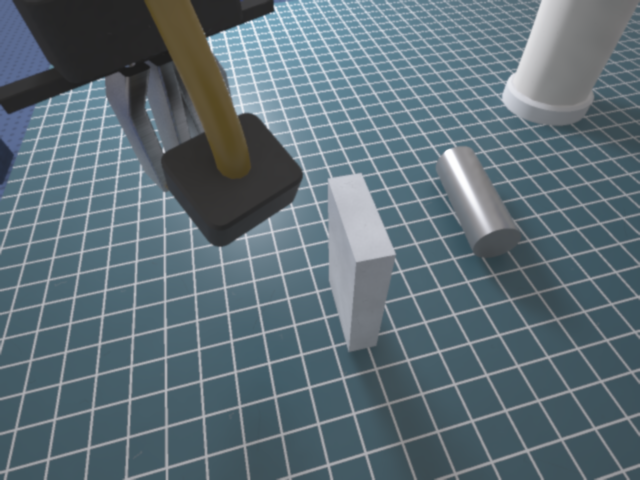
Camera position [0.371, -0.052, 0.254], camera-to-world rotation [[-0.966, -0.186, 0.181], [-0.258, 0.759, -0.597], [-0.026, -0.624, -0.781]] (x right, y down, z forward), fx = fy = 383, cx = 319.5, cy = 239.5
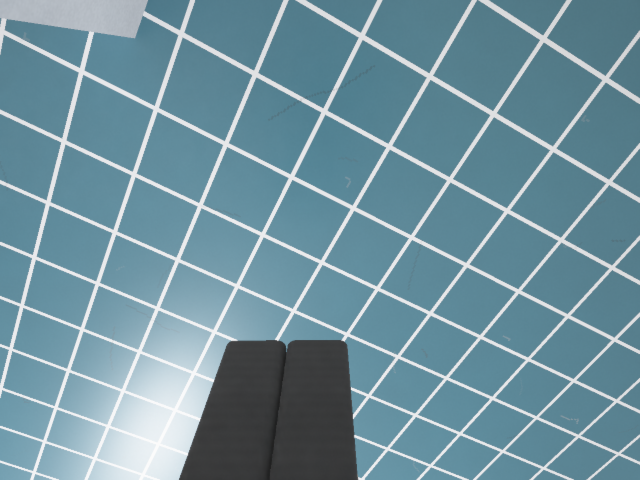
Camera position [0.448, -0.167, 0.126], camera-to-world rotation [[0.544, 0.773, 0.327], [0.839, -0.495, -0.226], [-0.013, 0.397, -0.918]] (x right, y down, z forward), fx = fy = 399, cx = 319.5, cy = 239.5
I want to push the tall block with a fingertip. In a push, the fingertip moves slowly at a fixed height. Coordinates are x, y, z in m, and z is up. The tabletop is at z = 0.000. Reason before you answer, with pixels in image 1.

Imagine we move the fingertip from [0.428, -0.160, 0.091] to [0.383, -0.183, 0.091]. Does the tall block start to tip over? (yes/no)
Center of mass: [354, 270]
Path: [277, 257] to [370, 240]
The push is 0.091 m up, and the edge of the base is 0.010 m past the center of mass.
Tipping takes table friction over about 0.1, and most tables have more.
Answer: yes
